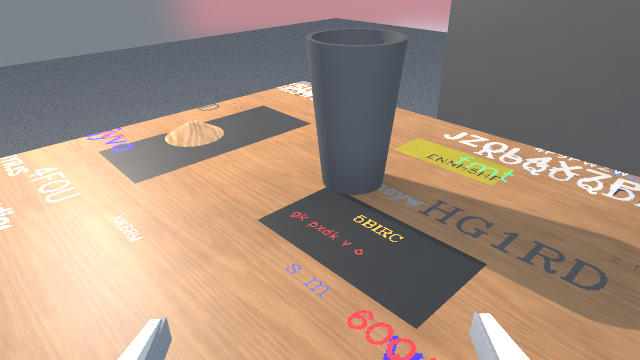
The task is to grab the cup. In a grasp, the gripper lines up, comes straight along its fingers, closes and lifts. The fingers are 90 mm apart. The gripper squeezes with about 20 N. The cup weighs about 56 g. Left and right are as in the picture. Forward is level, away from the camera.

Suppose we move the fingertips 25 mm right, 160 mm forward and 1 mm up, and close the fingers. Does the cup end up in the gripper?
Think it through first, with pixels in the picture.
Open fingertips: (287, 126) and (430, 124)
Their height above the table: 51 mm
Way in: clear.
The fingers overlap it by 5 mm from their tips.
They meet a corner or a slope.
That's too steep for friction to hold.
Answer: No

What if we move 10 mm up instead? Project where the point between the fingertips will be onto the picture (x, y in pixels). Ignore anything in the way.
(320, 300)

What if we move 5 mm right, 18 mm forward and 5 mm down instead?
(336, 293)

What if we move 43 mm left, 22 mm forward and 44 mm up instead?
(171, 161)
